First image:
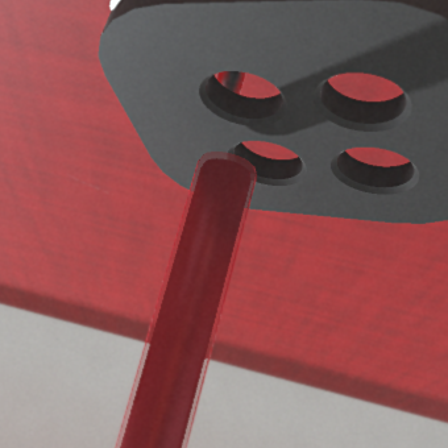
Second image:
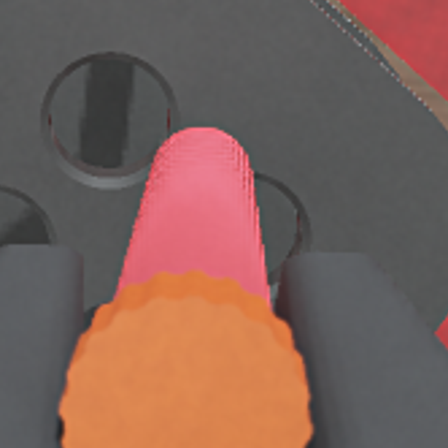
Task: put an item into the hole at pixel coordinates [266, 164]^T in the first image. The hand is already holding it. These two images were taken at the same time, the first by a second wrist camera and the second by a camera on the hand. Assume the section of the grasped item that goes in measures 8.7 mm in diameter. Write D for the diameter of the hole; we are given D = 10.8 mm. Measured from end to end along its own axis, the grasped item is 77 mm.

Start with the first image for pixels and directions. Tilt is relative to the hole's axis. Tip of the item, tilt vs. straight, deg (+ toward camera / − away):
7.5°
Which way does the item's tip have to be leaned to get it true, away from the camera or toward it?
Away
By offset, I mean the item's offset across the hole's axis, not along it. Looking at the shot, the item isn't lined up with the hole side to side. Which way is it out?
Left
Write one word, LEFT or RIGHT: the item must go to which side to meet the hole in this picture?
RIGHT
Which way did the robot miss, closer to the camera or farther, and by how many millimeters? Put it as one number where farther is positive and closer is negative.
-6.8 mm
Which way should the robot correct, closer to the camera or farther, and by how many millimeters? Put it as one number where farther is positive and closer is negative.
+6.8 mm
